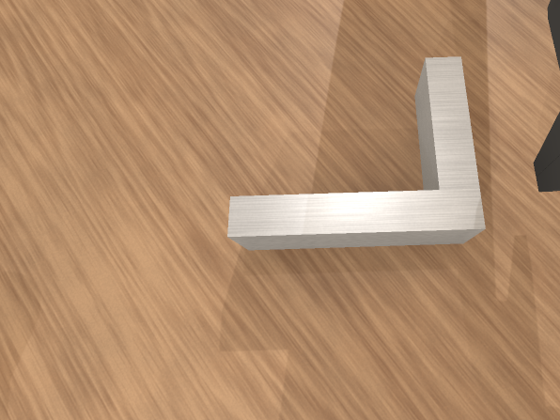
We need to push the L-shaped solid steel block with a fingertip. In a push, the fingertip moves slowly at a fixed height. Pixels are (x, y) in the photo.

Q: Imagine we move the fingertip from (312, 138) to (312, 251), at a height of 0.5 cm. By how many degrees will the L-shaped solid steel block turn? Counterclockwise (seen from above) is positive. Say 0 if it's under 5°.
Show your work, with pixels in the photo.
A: In the photo, it goes mostly down.
The center of mass is at (390, 187). Projected to the push's height, it's at (388, 195).
The push's line passes left of the center of mass.
Pushing down, left of the center of mass, turns it counterclockwise.
Answer: 27
